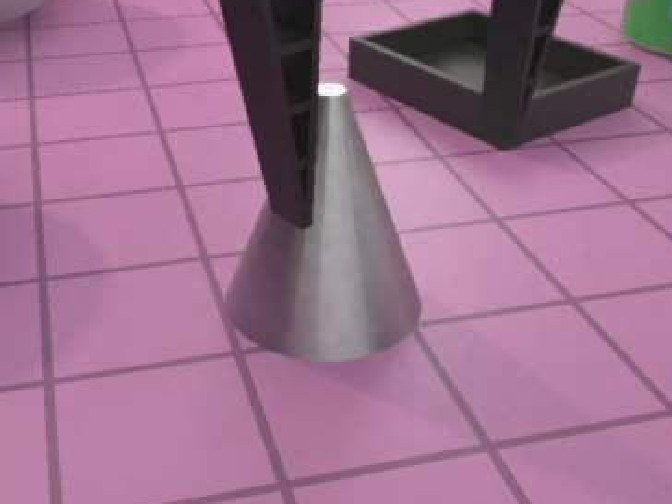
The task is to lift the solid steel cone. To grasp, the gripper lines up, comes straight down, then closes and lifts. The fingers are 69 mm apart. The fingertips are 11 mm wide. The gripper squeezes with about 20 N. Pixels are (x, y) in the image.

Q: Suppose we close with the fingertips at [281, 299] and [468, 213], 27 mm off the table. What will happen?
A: It slips out as the fingers close.
